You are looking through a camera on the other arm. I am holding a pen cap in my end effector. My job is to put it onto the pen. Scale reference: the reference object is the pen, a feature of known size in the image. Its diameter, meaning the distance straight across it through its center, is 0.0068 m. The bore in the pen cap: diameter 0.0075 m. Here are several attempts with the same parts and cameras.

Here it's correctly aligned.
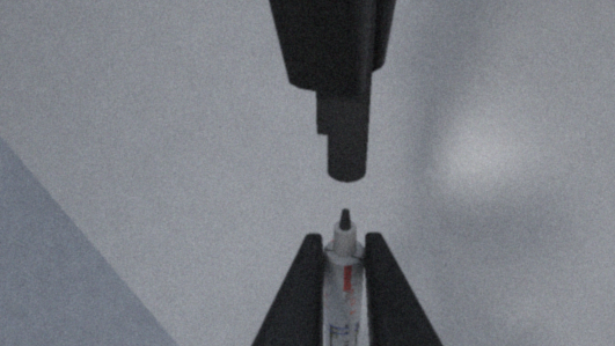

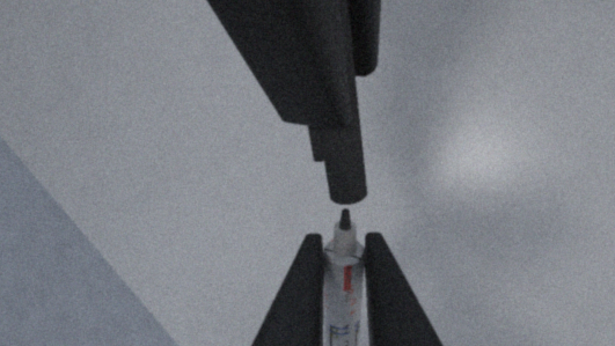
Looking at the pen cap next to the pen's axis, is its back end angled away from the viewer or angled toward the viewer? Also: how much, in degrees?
away, 5.6°
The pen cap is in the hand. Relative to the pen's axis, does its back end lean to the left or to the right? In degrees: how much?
left, 8.3°
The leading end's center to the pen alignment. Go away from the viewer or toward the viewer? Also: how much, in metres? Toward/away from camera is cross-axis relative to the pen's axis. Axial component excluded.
away, 0.0020 m
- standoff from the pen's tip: 0.0062 m

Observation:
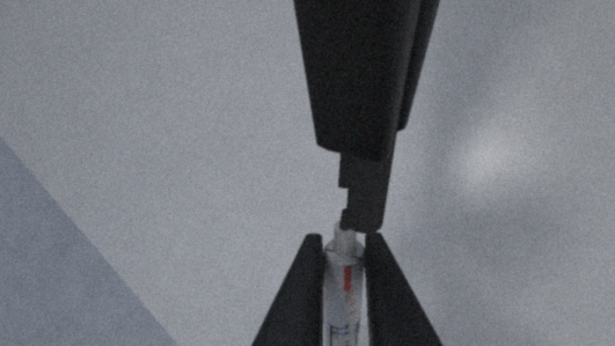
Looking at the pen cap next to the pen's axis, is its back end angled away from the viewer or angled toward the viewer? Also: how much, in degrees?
toward, 0.3°
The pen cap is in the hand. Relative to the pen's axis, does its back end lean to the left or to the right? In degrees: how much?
right, 2.5°
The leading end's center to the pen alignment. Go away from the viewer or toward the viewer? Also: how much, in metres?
away, 0.0060 m
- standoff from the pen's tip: 0.0013 m

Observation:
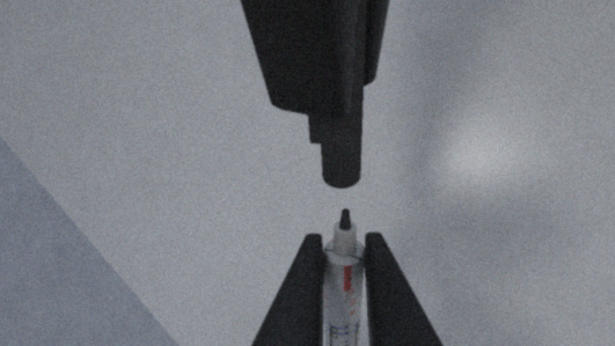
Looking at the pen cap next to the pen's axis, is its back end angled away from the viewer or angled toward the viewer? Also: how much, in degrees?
toward, 9.5°
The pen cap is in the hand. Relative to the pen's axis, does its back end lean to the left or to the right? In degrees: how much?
left, 1.2°
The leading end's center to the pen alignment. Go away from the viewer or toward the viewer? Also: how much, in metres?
away, 0.0003 m
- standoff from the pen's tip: 0.0108 m

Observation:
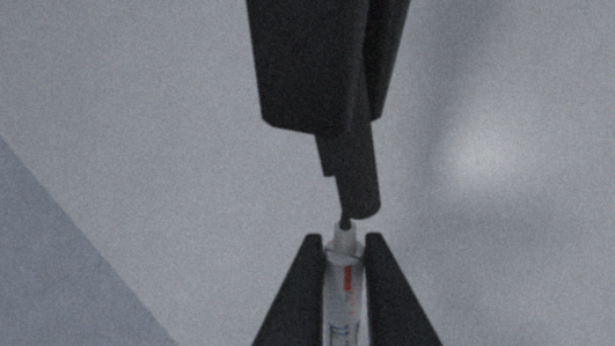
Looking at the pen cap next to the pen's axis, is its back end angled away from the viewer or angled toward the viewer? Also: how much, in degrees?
toward, 4.1°
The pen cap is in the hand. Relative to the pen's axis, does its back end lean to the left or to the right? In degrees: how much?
left, 9.8°
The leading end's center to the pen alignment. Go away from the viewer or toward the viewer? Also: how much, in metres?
away, 0.0089 m
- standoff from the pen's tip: 0.0080 m
